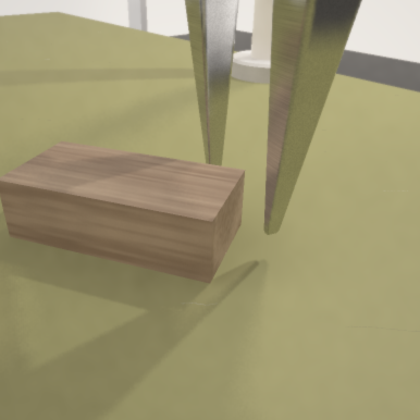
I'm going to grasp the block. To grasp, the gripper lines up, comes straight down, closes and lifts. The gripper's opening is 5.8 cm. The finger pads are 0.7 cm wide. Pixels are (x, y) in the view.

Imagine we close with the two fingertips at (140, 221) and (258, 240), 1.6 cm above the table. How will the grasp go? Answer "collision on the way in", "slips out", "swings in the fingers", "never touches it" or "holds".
collision on the way in
